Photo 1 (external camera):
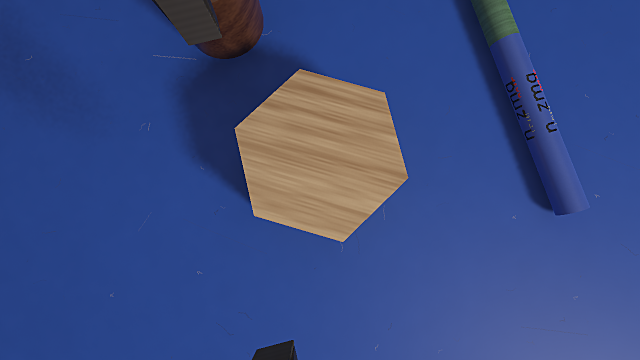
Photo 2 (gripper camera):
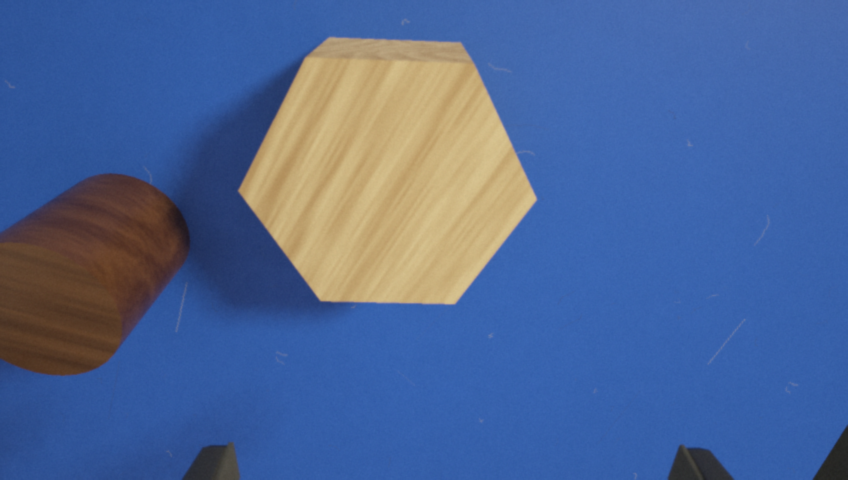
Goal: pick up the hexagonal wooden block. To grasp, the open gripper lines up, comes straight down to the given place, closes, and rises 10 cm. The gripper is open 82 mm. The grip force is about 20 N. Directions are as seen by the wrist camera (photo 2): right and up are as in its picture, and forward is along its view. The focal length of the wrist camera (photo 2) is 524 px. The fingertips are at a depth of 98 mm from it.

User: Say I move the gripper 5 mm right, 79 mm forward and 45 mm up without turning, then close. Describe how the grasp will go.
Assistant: A finger hits the hexagonal wooden block on the way in.
